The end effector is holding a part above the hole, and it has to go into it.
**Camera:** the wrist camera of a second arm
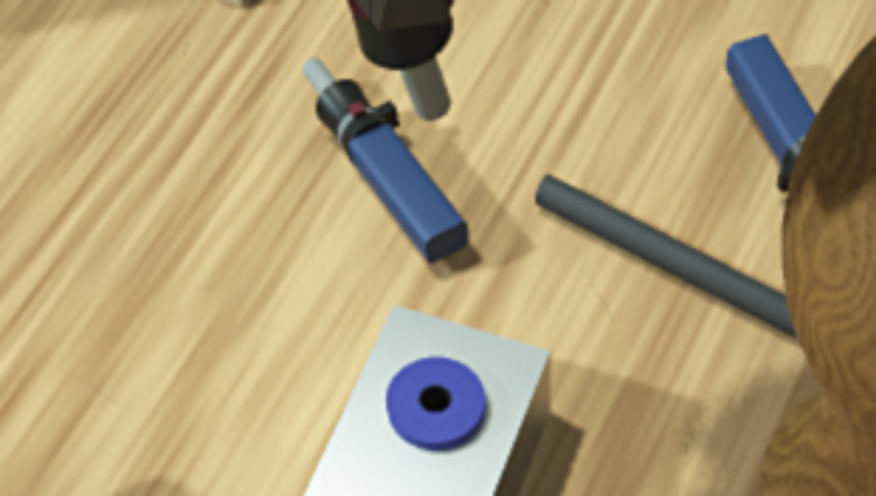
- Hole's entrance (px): [435, 398]
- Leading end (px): [433, 106]
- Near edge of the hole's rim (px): [437, 412]
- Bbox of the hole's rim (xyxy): [419, 385, 451, 412]
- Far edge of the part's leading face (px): [430, 91]
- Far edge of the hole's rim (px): [433, 385]
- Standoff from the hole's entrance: 63.2 mm
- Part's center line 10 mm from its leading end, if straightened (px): [423, 33]
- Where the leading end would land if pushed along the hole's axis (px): [471, 408]
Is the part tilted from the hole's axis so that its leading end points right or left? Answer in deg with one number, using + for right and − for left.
10
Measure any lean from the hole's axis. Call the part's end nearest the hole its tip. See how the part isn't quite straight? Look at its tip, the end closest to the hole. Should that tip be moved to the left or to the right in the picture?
Left
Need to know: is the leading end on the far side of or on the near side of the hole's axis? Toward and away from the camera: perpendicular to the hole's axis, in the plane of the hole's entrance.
Near side
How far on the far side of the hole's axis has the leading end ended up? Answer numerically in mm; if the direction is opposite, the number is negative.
-2.7
